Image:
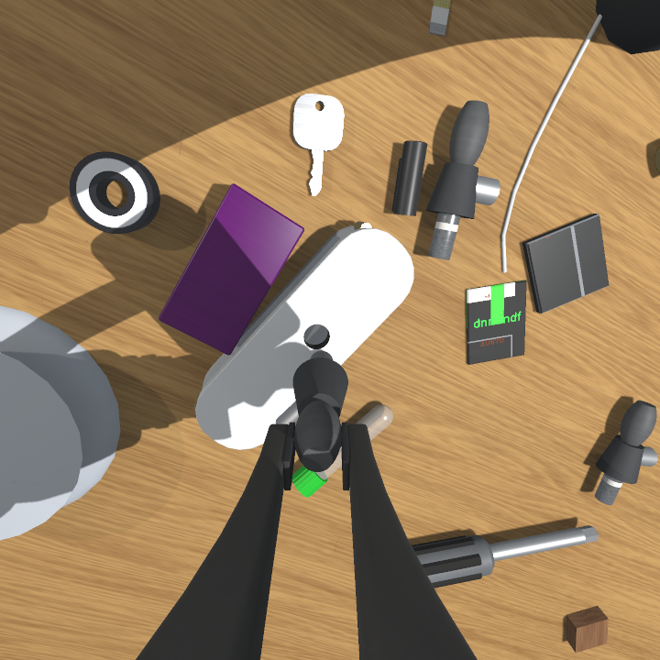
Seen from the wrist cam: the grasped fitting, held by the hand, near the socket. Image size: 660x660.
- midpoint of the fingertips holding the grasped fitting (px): [318, 434]
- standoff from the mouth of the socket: 2.3 mm
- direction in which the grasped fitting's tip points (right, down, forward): [0.00, -0.36, 0.93]
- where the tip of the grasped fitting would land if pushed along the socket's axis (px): [320, 359]
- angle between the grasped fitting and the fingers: 0°
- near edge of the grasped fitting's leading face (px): [317, 351]
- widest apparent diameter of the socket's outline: 26 px
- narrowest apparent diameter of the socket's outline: 25 px
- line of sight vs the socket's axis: 19°
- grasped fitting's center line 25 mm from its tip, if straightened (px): [329, 383]
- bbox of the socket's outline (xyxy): [303, 324, 329, 349]
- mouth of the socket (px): [316, 336]
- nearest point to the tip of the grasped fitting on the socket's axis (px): [317, 338]
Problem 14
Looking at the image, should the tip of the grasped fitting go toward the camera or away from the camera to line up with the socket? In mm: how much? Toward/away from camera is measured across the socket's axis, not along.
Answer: 10.8 mm toward
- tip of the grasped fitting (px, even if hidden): [321, 360]
